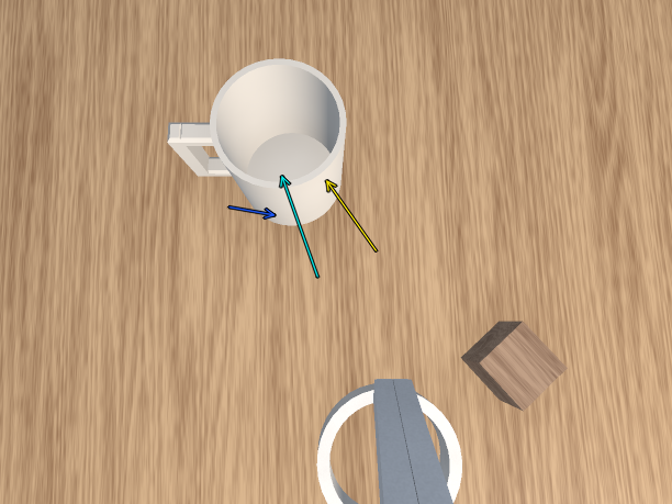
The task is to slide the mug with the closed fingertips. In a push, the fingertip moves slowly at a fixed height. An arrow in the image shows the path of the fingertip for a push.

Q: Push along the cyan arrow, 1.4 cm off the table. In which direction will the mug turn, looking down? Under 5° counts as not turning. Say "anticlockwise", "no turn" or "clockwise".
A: no turn
